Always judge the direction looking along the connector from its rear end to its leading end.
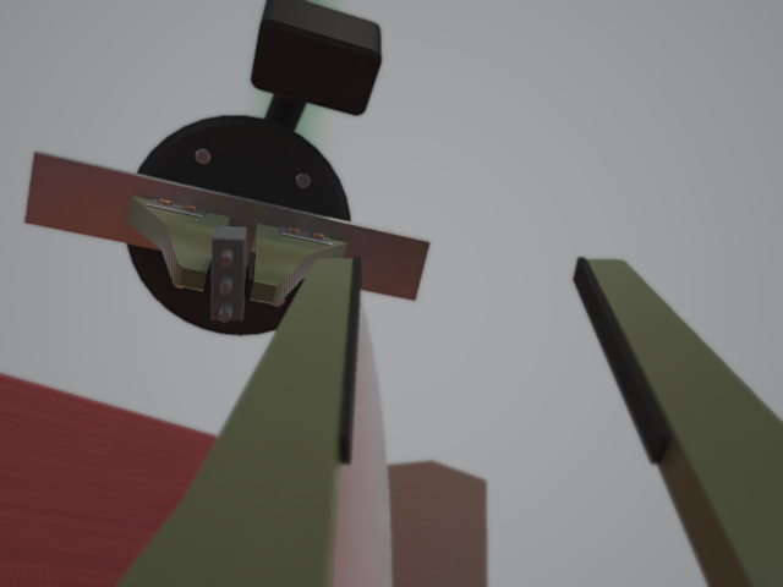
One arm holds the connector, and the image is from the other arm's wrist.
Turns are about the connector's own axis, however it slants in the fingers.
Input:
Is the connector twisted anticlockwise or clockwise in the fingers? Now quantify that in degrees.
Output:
10 degrees clockwise
